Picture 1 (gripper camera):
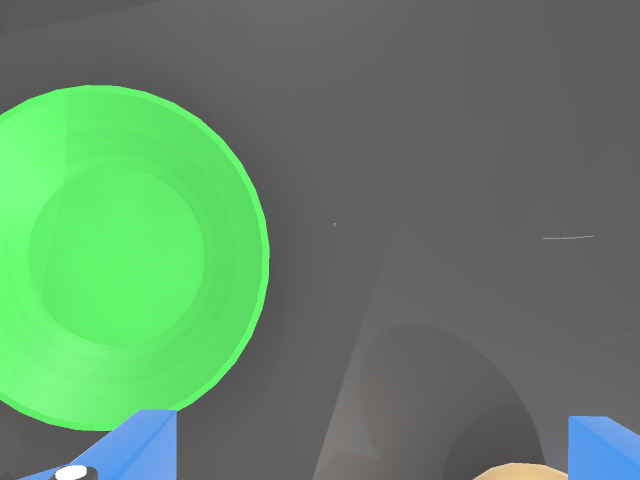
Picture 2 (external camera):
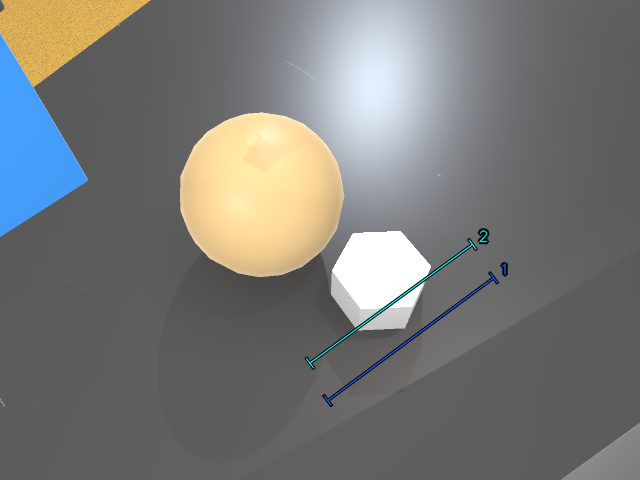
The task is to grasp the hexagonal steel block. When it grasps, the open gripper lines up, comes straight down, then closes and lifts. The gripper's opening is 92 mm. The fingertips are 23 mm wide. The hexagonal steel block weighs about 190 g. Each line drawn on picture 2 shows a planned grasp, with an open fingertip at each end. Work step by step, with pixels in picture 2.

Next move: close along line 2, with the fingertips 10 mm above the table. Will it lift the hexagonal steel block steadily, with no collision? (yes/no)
Open fingertips: (309, 363) and (472, 244)
Way in: clear.
The fingers overlap it by 12 mm from their tips.
Width at the pads: 36 mm
Once gripped, the pads press on it head-on.
Weight: about 190 g
Center of mass: (379, 280), 10 mm horizontally from the middle of where it's gripped
The pads can hold that.
Answer: yes
